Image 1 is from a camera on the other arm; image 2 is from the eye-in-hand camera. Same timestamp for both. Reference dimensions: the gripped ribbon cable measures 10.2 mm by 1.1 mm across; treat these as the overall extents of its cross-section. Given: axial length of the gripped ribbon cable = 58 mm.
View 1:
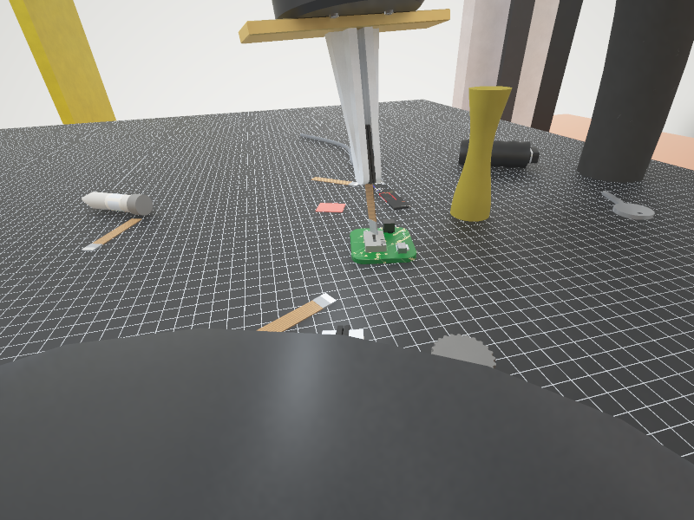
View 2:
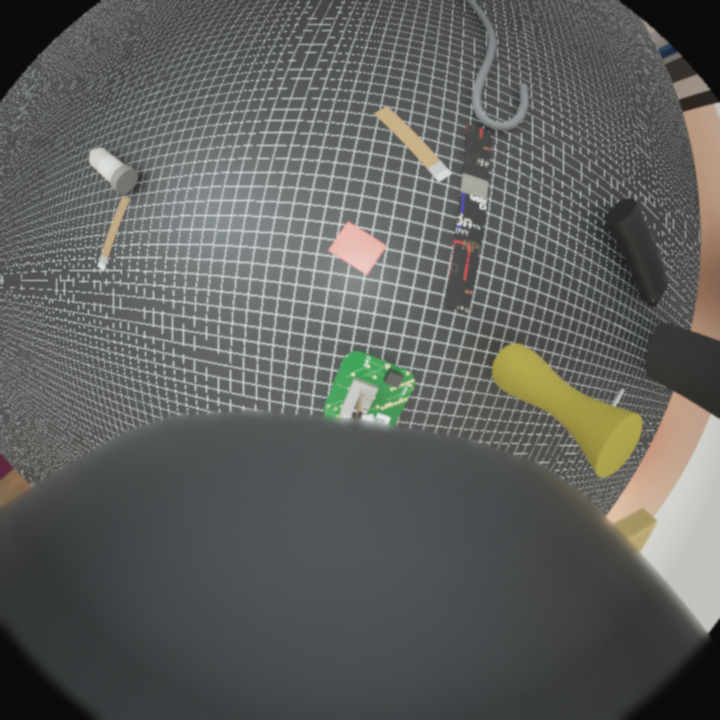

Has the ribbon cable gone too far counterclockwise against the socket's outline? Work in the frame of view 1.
Yes

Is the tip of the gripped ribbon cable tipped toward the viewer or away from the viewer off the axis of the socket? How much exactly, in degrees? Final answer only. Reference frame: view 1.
toward, 5.4°

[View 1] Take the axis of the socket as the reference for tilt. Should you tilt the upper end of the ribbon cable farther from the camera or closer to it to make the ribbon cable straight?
closer

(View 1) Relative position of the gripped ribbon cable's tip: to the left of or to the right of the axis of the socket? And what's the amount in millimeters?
left, 0.3 mm

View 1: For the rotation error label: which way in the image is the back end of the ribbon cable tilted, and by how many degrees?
Left, 6.3°

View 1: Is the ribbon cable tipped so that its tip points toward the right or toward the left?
Its tip points toward the right.

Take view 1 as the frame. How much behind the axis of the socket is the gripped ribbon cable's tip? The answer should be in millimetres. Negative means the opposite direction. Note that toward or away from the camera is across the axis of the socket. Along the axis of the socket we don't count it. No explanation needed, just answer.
+4.2

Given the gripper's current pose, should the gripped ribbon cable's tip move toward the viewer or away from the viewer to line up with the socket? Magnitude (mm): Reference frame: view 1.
toward, 4.2 mm
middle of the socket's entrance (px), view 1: (374,238)
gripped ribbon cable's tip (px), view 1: (374,232)
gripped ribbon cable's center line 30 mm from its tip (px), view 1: (369,193)
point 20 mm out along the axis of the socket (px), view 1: (374,212)
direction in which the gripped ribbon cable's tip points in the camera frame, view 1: [0.14, 0.89, 0.43]
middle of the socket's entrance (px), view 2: (358,402)
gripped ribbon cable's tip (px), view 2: (361,397)
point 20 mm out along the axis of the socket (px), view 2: (358,418)
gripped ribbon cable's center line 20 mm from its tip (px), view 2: (359,409)
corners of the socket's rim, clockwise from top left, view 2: (360,393), (363,394), (356,410), (353,409)
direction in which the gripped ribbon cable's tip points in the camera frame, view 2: [0.04, -0.17, 0.98]
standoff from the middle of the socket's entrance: 2.0 mm
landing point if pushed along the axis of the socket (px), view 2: (361,396)
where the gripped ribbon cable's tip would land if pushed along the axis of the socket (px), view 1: (374,235)

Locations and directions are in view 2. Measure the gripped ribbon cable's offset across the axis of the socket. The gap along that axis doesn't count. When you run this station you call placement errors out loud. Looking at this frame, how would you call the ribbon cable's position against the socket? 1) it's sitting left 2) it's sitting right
2

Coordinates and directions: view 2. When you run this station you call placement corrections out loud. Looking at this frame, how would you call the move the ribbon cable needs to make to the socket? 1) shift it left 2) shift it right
1

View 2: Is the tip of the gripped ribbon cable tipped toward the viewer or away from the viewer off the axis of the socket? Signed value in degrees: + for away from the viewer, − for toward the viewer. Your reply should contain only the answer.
+7.7

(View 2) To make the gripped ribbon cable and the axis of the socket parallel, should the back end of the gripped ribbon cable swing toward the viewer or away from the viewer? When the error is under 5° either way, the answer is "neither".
away
